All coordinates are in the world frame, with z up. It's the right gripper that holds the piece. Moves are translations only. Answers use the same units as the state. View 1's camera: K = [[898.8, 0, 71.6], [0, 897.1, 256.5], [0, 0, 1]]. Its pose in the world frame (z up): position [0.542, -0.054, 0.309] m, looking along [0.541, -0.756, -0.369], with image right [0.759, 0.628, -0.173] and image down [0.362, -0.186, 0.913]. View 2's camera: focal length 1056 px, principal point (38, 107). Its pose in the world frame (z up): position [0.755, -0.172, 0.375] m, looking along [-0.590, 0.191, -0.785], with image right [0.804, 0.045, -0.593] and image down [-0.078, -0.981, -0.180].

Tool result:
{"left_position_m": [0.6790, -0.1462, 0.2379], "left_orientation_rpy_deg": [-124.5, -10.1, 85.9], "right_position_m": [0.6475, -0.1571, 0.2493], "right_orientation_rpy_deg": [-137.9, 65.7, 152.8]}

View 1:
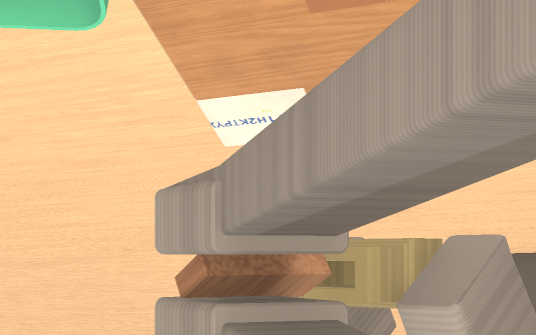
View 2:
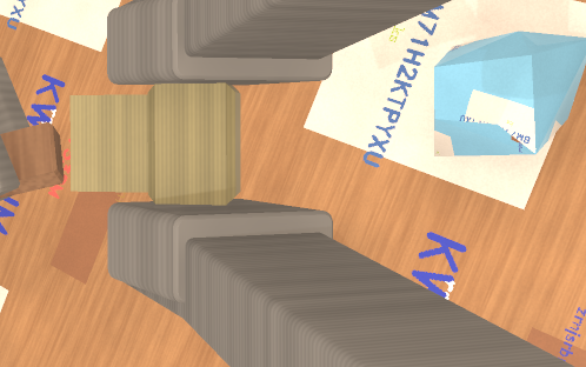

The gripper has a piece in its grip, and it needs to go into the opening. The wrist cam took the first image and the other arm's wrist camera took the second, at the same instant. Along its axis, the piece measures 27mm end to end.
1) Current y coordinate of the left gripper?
-0.1462
